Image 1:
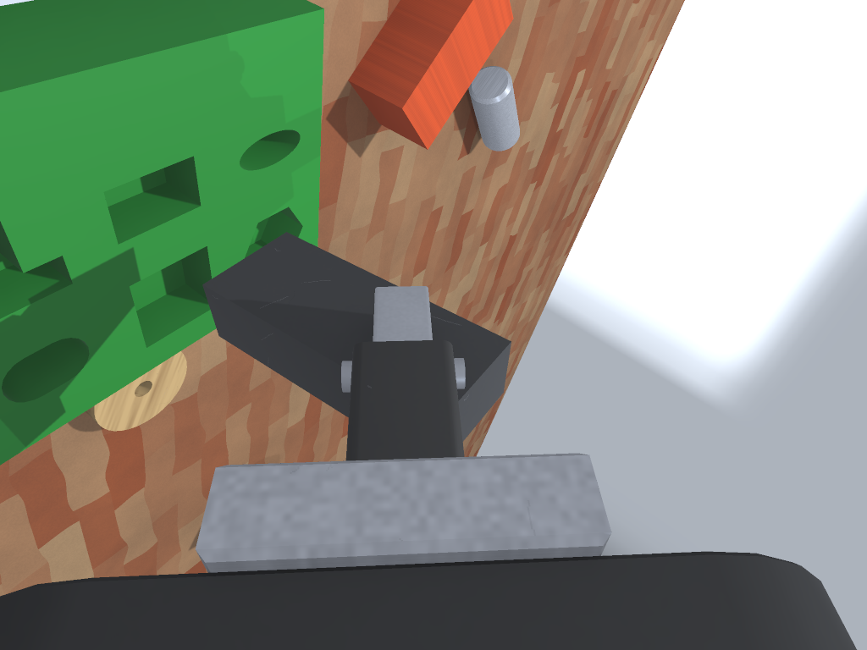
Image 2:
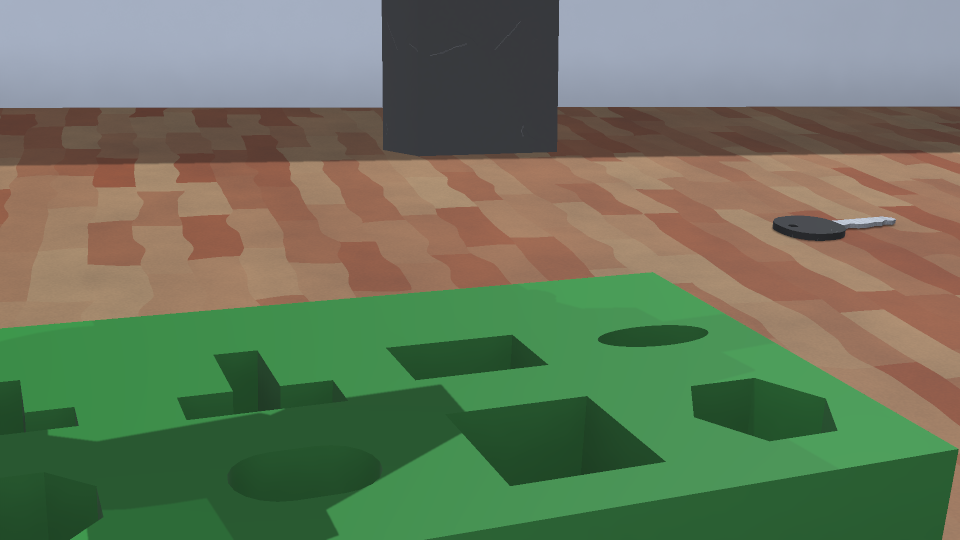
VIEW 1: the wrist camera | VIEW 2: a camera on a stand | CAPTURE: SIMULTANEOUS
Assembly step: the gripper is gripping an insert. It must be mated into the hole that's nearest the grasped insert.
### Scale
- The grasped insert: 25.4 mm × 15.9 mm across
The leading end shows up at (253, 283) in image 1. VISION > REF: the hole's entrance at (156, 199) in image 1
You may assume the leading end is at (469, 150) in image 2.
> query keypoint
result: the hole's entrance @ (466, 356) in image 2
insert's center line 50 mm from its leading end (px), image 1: (419, 375)
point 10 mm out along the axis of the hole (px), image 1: (181, 217)
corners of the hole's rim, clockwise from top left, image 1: (103, 192), (193, 155), (200, 205), (118, 244)
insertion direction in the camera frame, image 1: [-0.79, -0.52, 0.32]
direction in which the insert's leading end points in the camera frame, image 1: [-0.81, -0.41, 0.41]
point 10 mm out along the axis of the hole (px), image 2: (468, 304)
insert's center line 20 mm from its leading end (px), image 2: (469, 31)
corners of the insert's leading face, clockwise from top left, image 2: (383, 150), (514, 146), (557, 151), (418, 156)
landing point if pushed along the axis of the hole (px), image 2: (459, 361)
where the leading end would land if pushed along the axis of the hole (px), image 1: (150, 209)
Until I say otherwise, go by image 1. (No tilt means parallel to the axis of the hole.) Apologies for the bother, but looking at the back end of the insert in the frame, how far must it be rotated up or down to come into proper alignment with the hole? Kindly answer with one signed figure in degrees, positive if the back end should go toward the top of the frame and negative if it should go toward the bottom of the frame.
-5°
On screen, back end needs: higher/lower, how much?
Lower, 5°
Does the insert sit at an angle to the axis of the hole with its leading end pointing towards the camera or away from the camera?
away
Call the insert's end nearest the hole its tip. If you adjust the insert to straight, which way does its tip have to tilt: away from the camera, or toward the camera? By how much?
Toward the camera, 6 degrees
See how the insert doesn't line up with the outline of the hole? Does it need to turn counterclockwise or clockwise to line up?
clockwise
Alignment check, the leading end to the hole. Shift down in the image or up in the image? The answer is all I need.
up
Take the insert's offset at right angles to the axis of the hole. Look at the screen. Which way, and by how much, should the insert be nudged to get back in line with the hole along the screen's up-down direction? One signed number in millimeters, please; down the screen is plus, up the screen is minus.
-3.1 mm
